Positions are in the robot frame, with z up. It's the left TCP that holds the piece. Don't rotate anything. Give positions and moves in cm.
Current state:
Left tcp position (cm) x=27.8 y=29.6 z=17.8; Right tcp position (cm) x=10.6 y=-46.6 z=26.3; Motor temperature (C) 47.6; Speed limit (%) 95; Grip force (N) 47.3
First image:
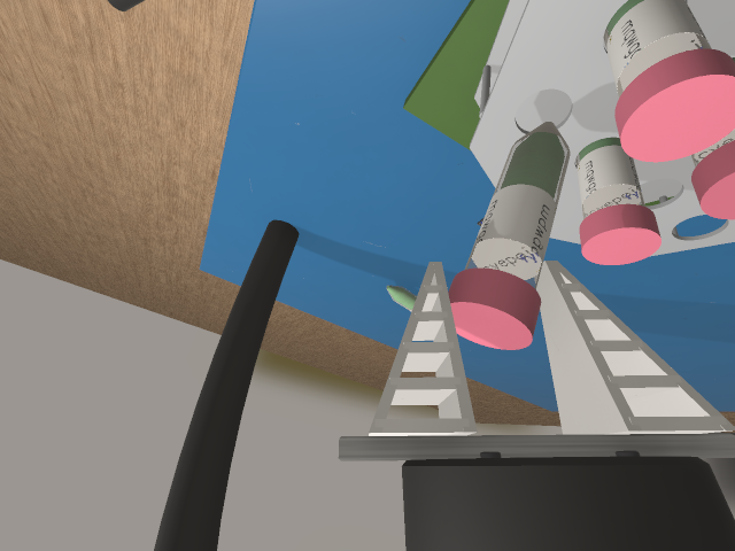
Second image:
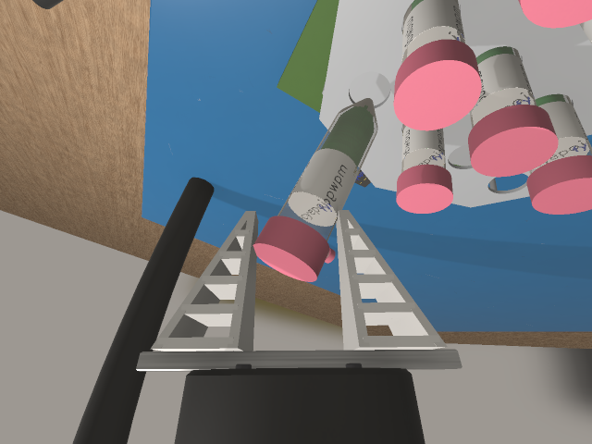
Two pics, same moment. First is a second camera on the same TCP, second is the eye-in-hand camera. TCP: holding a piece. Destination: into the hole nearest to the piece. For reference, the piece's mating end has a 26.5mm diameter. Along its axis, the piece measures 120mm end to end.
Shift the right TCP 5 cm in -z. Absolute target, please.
x=10.6 y=-46.6 z=21.3

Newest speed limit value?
95%
